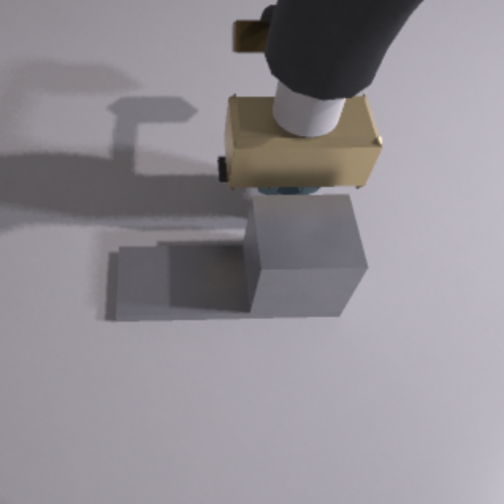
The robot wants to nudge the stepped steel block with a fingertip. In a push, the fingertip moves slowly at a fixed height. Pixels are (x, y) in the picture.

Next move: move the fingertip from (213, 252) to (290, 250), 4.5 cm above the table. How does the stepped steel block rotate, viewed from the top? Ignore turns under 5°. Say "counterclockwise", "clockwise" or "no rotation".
no rotation
